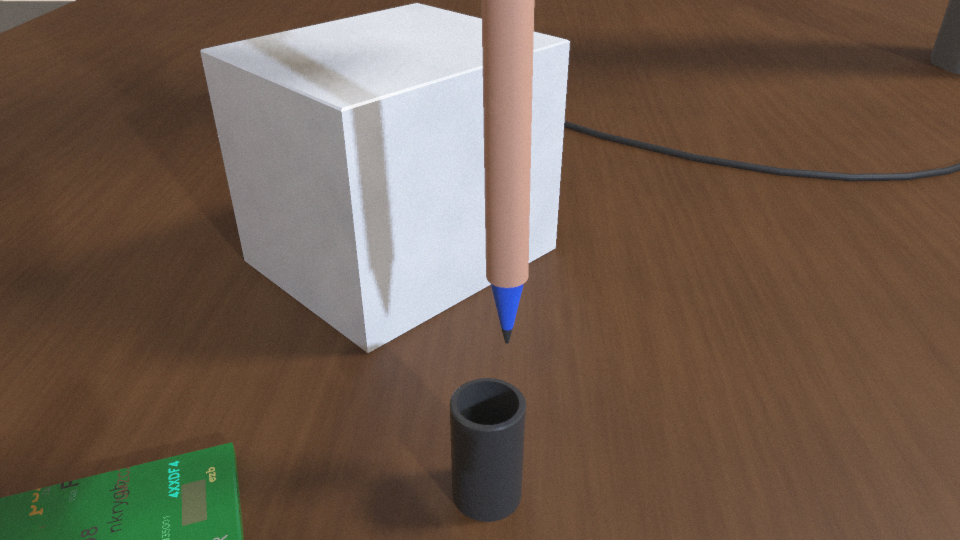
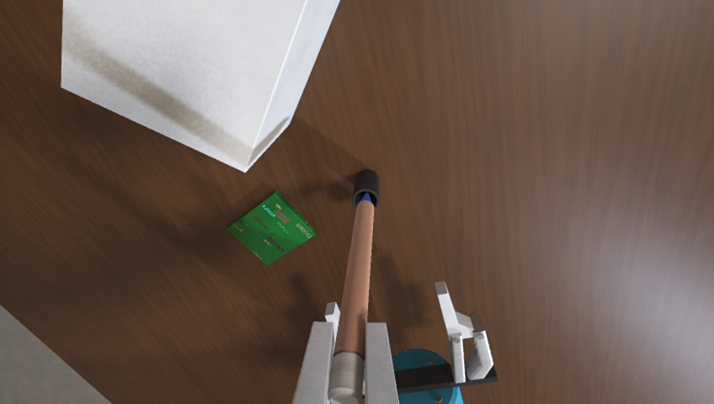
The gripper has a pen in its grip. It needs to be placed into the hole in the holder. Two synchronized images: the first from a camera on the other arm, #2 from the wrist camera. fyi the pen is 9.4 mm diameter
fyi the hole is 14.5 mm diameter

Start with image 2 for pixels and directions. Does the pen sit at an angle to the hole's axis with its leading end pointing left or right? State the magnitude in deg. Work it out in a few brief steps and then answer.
Leading end at (367, 192)
50 mm back along its center line: (361, 242)
If it were straight, that would be at (363, 242)
The difference has a component of 2.3 px left
At about 2.2 px/mm, that's 2.3 / 2.2 = 1.0 mm
Its rear end leans asin(1.0 / 50) = 1° that way, so its leading end points right
Final answer: Right, 1°

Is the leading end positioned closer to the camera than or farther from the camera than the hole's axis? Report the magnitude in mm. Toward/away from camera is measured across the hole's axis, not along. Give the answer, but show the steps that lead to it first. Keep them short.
Image 2: leading end at (367, 192), hole at (365, 201)
Image 1: leading end at (507, 342), hole at (487, 402)
Let g be the gap along the axis, d the offset away from image 2's camera, and s the offset to the right in image 2
s ≈ 0.6 mm
In image 2 it looks -5.5 mm out along the axis: 0.49 g + 0.87 d = -5.5
In image 1 it looks 13.9 mm out along the axis: 0.73 g - 0.65 d - 0.23 s = 13.9
Solving: g = 9.1 mm, d = -11.4 mm
Final answer: Closer, 11.4 mm
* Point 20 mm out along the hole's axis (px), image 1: (488, 333)
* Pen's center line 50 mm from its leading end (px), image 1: (507, 142)
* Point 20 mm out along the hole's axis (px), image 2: (364, 217)
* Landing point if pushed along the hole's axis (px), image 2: (367, 185)
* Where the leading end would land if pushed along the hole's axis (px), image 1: (506, 372)
